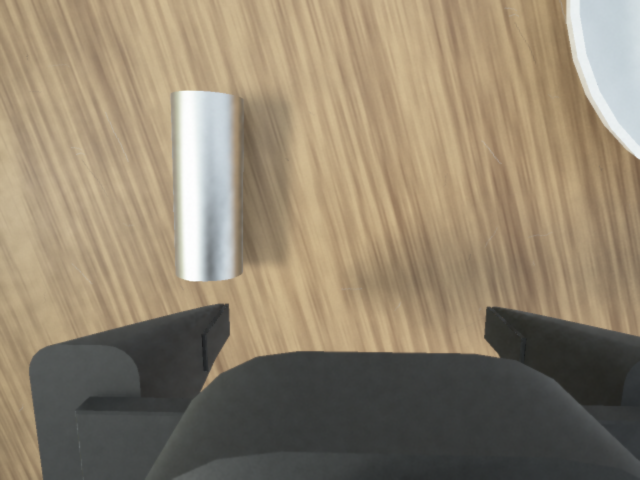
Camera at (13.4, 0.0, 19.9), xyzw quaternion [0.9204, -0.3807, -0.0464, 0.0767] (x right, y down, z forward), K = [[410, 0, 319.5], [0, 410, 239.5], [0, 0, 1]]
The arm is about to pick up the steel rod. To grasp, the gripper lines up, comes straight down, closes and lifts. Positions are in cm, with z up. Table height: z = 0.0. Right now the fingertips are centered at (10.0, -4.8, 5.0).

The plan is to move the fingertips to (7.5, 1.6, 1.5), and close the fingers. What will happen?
It's held firmly, and lifts cleanly.
